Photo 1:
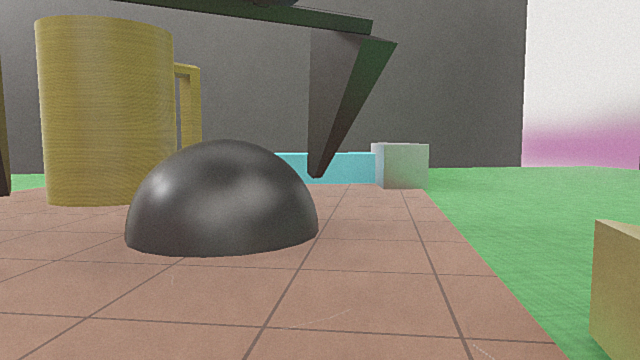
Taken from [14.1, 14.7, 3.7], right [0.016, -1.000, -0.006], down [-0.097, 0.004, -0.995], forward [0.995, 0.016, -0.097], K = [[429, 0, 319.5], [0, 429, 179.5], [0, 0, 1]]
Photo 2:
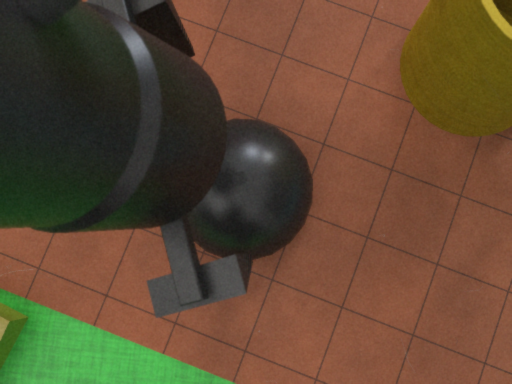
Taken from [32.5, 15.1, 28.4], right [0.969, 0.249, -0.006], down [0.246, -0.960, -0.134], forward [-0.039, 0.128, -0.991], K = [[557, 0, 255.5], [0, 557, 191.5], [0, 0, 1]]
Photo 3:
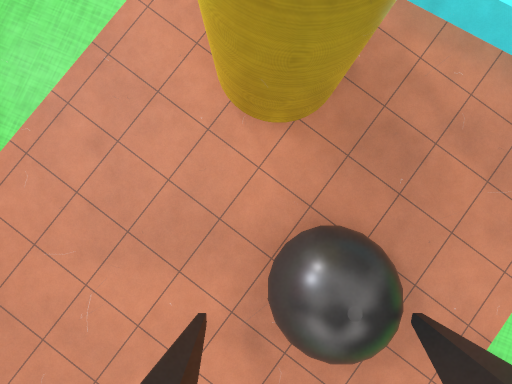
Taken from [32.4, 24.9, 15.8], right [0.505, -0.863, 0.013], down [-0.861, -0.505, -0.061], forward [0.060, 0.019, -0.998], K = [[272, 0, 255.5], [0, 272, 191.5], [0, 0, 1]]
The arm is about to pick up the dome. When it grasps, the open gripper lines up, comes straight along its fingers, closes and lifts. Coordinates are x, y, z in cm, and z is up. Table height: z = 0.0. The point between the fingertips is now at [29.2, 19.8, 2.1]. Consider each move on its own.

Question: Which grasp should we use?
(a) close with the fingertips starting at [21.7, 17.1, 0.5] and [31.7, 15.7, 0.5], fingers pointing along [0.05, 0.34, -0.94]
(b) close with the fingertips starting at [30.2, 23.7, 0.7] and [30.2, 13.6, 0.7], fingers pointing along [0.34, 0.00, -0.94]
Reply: (b)

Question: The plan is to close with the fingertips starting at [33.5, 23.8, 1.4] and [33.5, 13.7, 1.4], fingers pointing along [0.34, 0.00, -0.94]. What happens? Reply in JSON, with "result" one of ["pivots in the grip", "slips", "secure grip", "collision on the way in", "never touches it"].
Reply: {"result": "slips"}

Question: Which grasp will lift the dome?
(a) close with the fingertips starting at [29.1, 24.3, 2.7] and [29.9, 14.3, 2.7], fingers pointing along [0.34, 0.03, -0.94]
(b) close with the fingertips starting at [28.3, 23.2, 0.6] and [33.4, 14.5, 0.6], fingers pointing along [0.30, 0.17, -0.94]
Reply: (b)

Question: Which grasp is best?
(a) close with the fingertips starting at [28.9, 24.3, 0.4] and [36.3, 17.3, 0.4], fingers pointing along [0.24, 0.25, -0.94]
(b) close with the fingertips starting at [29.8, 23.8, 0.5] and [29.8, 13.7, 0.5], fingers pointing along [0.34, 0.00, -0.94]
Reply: (b)

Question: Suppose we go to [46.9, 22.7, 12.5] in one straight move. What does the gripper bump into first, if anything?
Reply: The mug
